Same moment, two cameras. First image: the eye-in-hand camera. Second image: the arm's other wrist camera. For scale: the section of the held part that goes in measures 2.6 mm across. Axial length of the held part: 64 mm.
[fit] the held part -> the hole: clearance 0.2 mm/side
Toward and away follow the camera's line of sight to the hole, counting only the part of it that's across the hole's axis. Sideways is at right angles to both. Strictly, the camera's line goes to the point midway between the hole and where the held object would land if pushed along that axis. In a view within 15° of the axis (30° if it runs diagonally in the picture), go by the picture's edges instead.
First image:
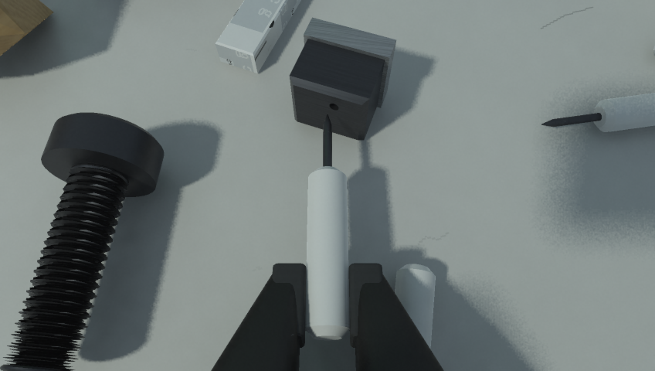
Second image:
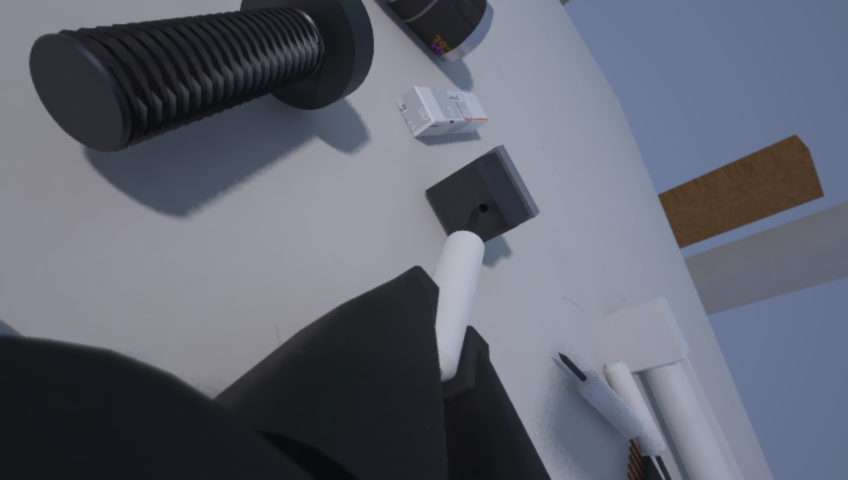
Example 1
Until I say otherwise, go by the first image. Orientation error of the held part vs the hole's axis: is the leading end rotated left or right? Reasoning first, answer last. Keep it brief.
Leading end at (327, 114)
50 mm back along its center line: (327, 278)
If it were straight, that would be at (261, 268)
The difference has a component of 64.0 px right
At about 3.94 px/mm, that's 64.0 / 3.94 = 16.2 mm
Its tail end leans asin(16.2 / 50) = 19° that way, so its leading end points left
Answer: left

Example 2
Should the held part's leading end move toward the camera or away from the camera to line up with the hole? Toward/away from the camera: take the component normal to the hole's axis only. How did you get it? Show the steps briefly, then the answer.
The first image: leading end at (327, 114), hole at (334, 106)
The second image: leading end at (476, 208), hole at (483, 208)
Let g be the gap along the axis, d the offset away from the first image's camera, and s the offset to the right in the first image
s ≈ -0.9 mm
In the first image it looks 2.9 mm out along the axis: 0.84 g + 0.55 d = 2.9
In the second image it looks 1.7 mm out along the axis: 0.4 g + 0.88 d + 0.27 s = 1.7
Solving: g = 2.9 mm, d = 0.9 mm
Answer: toward

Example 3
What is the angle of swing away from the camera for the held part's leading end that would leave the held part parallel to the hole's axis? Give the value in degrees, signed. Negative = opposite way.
-6
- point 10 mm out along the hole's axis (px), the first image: (322, 133)
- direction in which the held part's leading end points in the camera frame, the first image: [0.00, -0.89, 0.46]
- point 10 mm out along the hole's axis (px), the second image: (471, 215)
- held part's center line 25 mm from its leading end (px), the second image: (462, 254)
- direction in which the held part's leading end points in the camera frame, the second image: [0.25, -0.55, 0.80]
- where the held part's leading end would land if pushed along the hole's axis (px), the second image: (480, 206)
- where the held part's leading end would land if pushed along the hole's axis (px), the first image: (330, 107)
